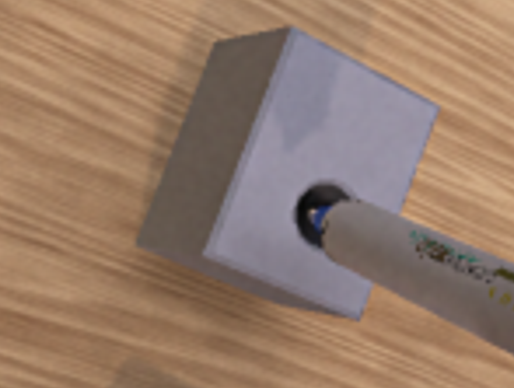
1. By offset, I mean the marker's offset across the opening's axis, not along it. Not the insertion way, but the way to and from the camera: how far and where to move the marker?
11 mm farther from the camera
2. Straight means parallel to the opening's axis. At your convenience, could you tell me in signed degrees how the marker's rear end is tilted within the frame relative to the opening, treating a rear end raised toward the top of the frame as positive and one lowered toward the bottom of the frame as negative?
-9°
